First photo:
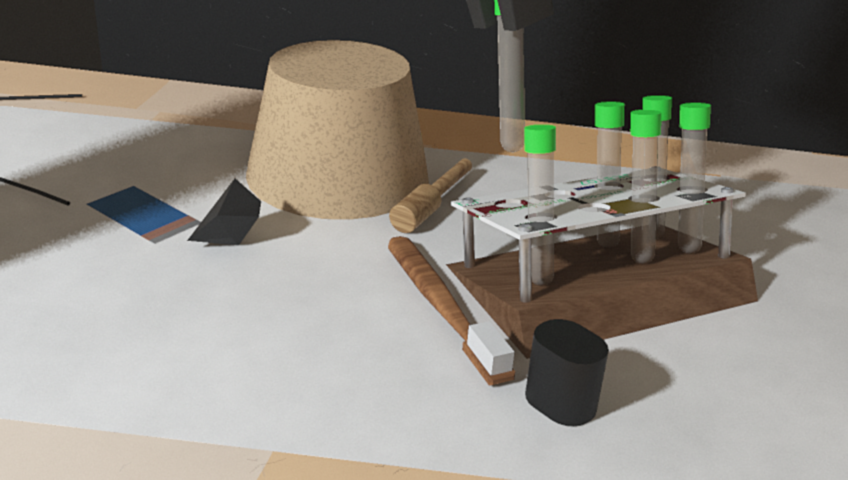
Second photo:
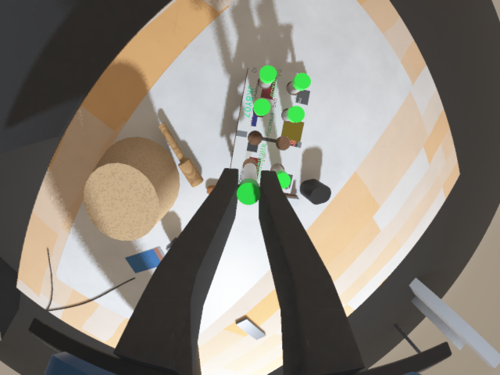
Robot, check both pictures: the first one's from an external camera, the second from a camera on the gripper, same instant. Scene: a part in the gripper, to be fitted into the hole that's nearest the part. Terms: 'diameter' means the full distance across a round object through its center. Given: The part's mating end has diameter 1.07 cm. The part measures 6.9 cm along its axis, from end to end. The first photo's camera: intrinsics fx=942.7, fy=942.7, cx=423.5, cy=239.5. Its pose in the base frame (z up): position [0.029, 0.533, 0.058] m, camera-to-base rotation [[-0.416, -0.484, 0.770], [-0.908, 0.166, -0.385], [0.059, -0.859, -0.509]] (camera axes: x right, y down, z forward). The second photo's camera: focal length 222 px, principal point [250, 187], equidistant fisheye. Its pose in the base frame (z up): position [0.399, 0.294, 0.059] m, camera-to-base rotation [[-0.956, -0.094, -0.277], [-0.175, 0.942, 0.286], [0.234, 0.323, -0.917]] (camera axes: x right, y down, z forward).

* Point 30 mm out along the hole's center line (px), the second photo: [249, 172]
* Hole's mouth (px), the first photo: [509, 203]
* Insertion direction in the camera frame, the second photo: [0.01, -0.29, 0.96]
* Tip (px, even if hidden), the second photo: [250, 168]
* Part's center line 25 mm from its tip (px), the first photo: [511, 94]
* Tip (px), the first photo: [512, 151]
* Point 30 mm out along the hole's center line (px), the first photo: [508, 136]
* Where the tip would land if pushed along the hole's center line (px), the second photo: [250, 163]
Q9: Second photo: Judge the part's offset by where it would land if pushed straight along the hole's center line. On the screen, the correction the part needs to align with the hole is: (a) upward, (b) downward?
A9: (b) downward
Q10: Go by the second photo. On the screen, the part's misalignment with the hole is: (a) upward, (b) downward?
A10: (a) upward
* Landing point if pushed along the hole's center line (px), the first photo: [513, 202]
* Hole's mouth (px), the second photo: [250, 165]
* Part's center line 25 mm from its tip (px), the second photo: [249, 175]
